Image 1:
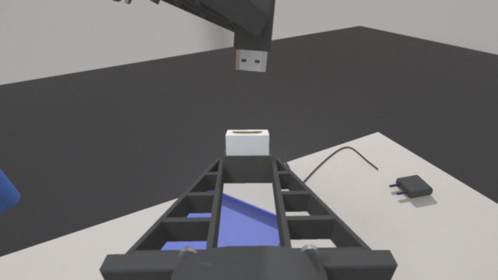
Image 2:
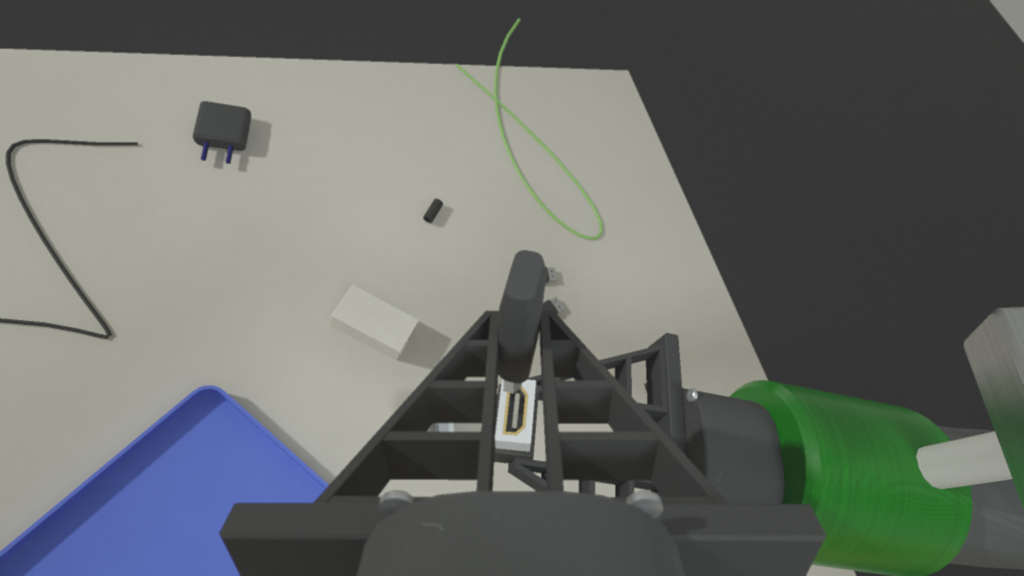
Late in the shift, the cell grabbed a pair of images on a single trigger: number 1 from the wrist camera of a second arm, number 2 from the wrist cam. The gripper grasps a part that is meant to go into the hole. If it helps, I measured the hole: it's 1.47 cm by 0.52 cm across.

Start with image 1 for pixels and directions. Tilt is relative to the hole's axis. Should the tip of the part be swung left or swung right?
It should be swung right.

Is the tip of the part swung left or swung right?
It's swung left.

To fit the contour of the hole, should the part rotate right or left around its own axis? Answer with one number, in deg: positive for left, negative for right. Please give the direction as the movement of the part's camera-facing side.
-7
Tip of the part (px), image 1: x=250, y=70
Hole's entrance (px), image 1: x=247, y=132
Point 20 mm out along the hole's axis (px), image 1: x=247, y=91
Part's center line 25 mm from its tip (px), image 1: x=254, y=11
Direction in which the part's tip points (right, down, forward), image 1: [-0.08, 0.95, 0.29]
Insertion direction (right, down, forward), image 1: [0.01, 0.96, 0.27]
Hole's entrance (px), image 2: x=516, y=409
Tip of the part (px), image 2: x=517, y=370
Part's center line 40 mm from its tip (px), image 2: x=523, y=285
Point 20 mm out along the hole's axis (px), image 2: x=516, y=387
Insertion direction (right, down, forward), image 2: [0.00, 0.51, 0.86]
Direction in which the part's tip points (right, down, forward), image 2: [-0.03, 0.58, 0.82]
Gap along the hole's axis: 29.4 mm
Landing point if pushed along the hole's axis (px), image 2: x=516, y=404
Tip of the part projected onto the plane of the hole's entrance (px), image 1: x=250, y=132
